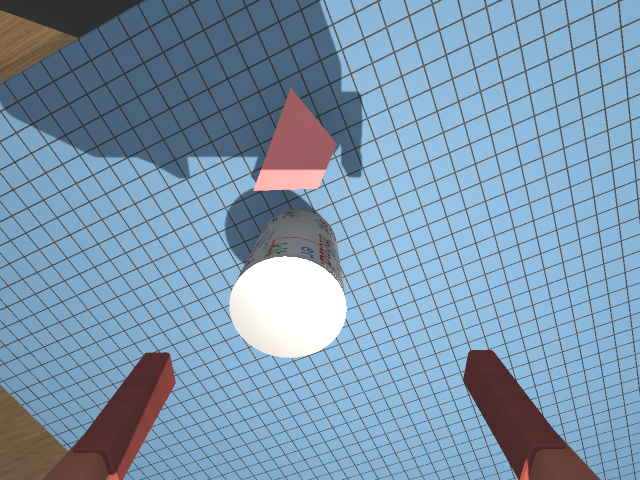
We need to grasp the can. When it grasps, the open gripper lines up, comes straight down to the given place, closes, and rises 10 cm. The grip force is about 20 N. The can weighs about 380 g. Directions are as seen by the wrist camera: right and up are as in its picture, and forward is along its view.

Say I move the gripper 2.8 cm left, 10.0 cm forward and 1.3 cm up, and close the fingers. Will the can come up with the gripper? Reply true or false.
true

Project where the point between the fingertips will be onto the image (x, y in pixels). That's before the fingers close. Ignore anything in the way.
[278, 286]

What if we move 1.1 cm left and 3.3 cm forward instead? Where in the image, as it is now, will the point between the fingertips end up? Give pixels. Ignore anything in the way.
[295, 337]

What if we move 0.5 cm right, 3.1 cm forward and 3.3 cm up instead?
[330, 265]
